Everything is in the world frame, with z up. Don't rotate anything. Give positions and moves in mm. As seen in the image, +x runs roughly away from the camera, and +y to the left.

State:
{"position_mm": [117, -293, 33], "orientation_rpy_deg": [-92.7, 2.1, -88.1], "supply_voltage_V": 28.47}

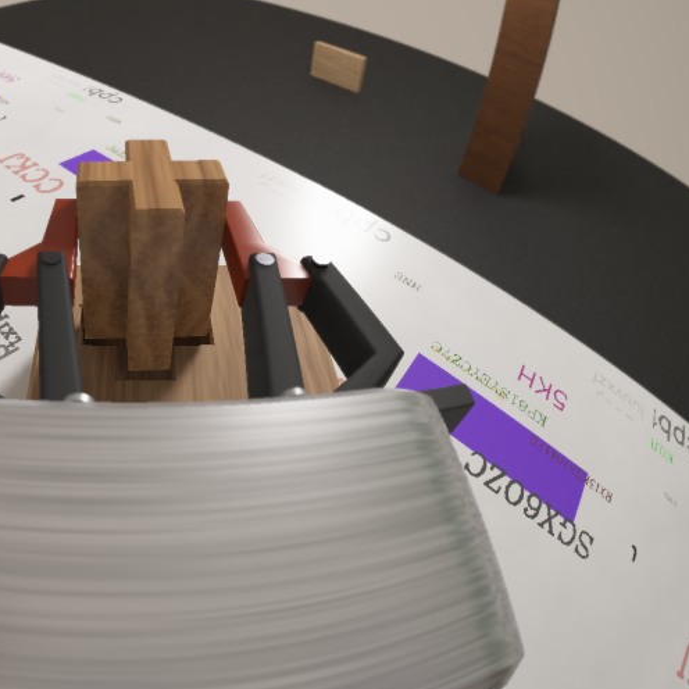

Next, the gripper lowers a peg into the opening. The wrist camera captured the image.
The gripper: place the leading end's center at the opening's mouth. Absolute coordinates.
[118, -293, 32]
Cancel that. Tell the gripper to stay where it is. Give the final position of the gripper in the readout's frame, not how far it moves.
[117, -293, 33]
